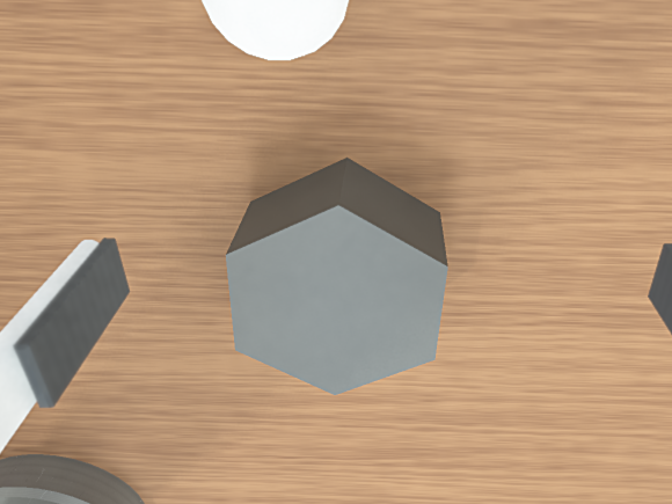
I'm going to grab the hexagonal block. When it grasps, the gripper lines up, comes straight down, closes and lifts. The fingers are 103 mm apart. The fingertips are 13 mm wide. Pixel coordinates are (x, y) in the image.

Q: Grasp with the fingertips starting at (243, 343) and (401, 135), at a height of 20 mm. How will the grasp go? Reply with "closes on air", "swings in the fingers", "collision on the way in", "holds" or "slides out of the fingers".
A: holds
